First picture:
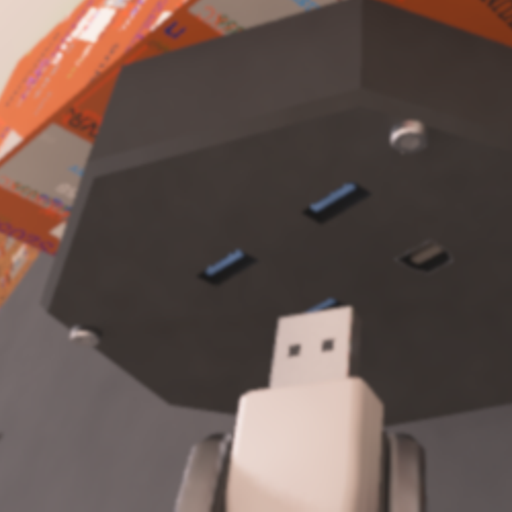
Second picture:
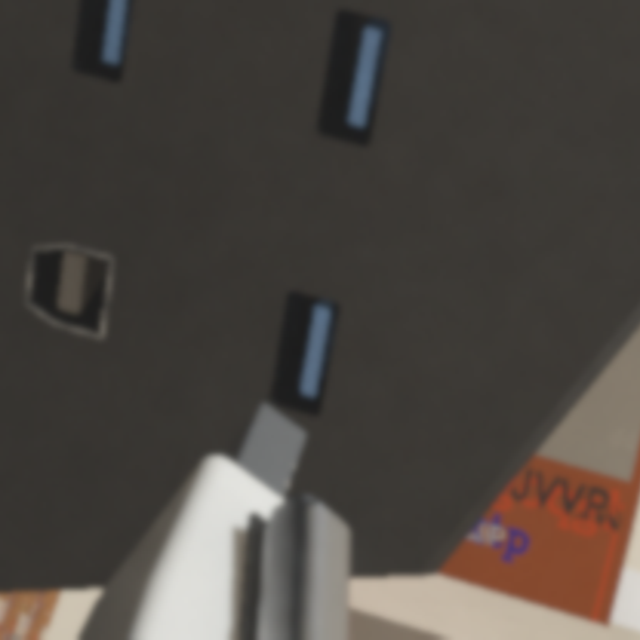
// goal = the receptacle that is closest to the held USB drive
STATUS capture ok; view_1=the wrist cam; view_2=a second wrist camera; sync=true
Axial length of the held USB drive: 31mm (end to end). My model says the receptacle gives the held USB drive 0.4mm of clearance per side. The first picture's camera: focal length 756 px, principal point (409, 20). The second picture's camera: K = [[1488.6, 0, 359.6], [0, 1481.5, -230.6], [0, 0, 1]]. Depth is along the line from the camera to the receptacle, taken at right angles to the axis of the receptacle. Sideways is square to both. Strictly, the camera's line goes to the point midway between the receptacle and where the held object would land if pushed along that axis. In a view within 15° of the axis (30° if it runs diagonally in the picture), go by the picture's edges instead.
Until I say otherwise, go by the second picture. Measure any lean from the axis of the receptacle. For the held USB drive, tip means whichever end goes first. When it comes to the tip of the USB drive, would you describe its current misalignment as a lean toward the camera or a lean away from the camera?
Away
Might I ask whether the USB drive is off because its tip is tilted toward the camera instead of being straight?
No
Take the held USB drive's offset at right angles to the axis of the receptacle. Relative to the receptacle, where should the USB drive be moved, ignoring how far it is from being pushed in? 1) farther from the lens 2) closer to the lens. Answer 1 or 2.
1
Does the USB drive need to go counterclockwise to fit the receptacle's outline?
Yes
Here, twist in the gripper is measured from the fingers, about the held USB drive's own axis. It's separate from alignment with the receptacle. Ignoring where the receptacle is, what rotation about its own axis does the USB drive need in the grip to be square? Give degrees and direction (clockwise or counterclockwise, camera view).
18° clockwise
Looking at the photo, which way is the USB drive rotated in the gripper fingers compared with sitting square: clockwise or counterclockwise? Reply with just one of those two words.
counterclockwise
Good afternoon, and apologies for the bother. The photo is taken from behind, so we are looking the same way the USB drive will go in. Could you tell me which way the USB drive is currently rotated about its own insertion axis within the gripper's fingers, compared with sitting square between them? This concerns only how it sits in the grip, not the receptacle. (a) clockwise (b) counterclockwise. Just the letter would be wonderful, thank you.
b
